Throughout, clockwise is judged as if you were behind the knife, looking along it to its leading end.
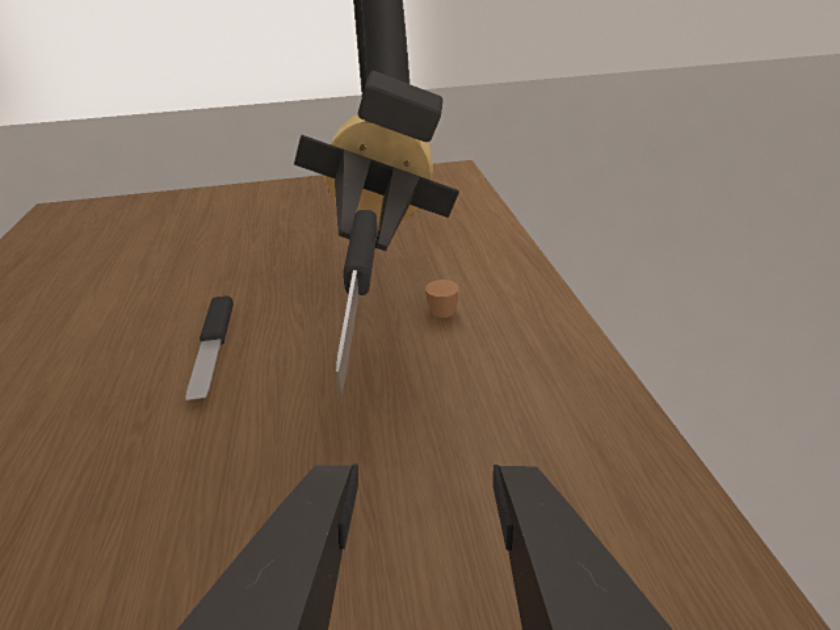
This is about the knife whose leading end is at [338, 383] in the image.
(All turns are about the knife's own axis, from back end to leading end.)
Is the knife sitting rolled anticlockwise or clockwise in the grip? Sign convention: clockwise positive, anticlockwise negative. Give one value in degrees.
20
